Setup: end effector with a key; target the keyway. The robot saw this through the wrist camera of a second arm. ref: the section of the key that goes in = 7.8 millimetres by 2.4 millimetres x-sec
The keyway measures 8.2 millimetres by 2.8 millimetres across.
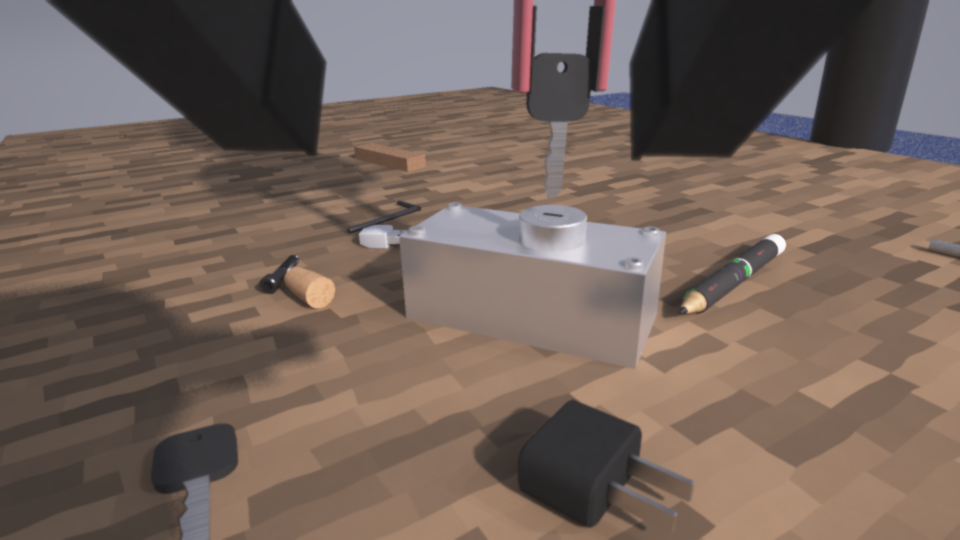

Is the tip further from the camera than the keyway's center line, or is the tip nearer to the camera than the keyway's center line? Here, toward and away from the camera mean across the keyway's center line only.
nearer
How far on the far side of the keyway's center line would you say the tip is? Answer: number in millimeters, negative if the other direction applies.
-3.3
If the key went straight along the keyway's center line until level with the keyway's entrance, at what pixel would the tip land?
[550, 217]
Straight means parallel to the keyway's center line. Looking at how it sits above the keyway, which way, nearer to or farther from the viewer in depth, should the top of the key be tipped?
Toward the viewer
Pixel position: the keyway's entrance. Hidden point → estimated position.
[552, 214]
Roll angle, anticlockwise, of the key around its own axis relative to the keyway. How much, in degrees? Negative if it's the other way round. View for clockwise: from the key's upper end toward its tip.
39
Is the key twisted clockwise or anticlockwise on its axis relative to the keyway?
anticlockwise
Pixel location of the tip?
[550, 197]
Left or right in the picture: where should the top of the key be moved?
Left
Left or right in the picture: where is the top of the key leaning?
Right
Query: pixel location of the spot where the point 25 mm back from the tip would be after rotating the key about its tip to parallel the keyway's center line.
[552, 133]
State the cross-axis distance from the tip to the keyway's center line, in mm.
3.5
